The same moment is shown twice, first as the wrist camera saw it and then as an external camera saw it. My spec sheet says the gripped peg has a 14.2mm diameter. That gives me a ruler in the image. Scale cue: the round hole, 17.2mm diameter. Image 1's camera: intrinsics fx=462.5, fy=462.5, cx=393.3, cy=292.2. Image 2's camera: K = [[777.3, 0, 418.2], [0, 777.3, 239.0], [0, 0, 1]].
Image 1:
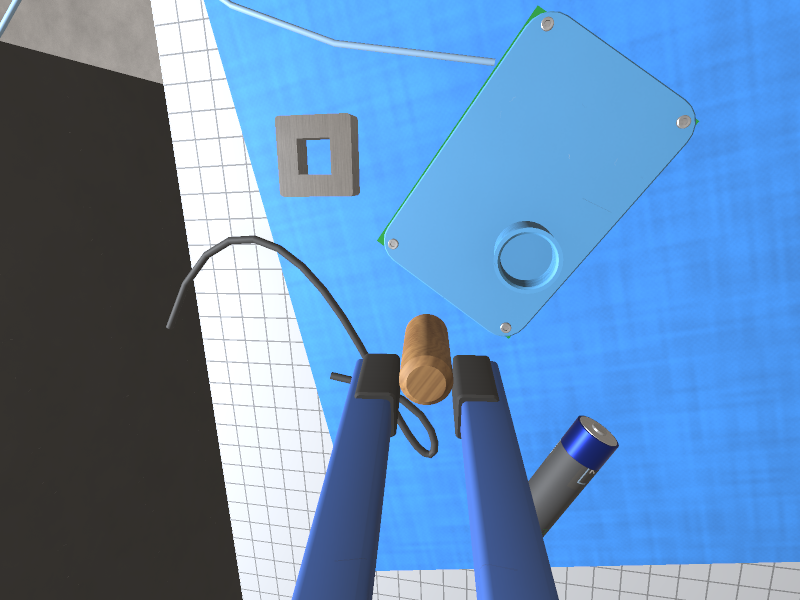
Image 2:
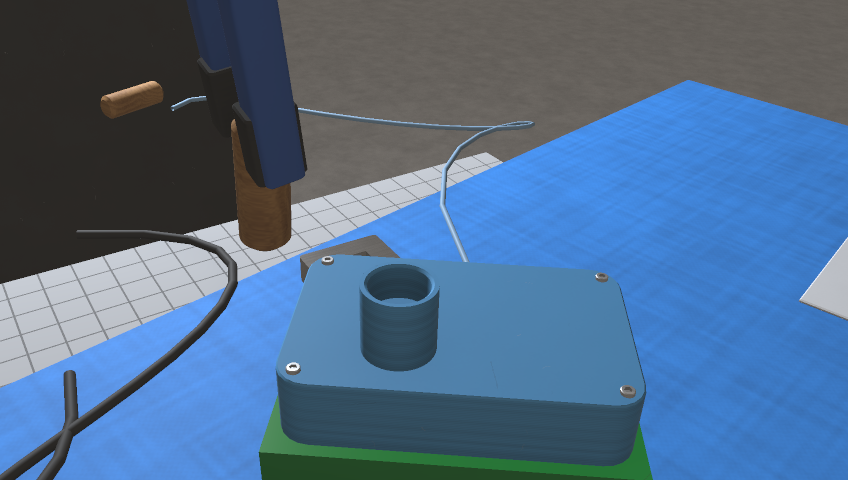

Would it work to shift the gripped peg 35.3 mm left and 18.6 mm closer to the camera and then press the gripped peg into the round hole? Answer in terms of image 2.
Not yet. That move goes the wrong way. Swing the gripped peg's tail end 3° left and 8° farther from the camera, pivoting on its tip. Move the gripped peg 35.3 mm right and 18.6 mm closer to the camera. Then slide it straight in.

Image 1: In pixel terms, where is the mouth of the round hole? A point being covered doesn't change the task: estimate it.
[527, 261]

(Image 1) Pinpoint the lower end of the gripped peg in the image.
[426, 332]

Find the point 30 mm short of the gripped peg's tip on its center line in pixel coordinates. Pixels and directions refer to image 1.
[426, 370]

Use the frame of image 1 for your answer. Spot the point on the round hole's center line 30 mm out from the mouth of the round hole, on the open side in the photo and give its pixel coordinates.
[534, 282]

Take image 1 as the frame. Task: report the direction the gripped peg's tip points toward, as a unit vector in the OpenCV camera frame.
[0.07, -0.26, 0.96]

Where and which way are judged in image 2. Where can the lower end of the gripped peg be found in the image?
[265, 239]

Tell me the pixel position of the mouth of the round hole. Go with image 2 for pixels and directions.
[399, 283]

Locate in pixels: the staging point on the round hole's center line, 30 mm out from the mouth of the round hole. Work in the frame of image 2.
[401, 181]

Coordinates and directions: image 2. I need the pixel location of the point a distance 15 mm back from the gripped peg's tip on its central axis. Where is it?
[263, 195]

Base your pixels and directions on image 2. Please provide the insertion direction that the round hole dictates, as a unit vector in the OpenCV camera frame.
[-0.02, 0.85, 0.52]

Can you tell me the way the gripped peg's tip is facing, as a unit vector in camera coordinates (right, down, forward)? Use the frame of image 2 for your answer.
[-0.09, 0.77, 0.63]

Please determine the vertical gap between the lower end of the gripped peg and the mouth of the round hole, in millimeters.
3.8 mm

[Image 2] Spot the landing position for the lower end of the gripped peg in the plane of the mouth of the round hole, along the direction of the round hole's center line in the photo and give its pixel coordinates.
[266, 251]

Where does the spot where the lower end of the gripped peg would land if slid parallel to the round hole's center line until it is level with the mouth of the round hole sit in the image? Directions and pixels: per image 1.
[428, 328]

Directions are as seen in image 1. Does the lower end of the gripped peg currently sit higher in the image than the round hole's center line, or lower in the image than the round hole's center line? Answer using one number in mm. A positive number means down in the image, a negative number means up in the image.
24.7

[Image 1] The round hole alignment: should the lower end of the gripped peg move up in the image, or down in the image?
Up
